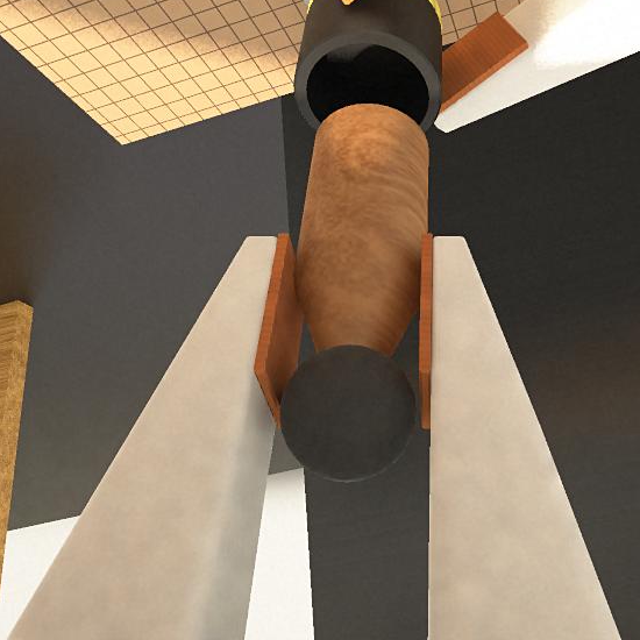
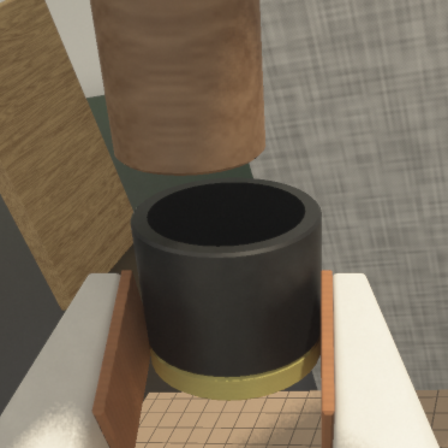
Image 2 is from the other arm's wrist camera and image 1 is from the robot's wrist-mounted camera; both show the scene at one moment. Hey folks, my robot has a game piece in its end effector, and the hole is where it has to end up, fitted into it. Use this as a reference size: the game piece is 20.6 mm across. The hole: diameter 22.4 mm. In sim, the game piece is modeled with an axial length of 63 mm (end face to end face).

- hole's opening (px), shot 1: (368, 97)
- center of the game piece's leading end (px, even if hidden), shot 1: (372, 148)
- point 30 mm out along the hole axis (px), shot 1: (356, 217)
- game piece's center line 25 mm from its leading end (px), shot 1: (362, 253)
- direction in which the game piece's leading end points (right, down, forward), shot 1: [0.00, -0.81, 0.59]
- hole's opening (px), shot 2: (226, 211)
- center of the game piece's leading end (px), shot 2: (191, 149)
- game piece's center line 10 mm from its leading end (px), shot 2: (183, 74)
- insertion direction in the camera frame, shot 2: [0.00, 0.83, 0.56]
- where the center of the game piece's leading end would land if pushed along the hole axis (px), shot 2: (196, 206)
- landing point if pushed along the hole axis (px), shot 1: (374, 118)
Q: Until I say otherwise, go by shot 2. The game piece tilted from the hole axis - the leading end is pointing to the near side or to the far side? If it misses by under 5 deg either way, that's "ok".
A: ok
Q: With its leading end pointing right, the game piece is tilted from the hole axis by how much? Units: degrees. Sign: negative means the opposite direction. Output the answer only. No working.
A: 0
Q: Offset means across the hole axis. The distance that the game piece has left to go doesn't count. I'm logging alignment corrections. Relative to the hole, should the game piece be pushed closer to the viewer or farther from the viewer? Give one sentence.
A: It should be pushed closer to the viewer.
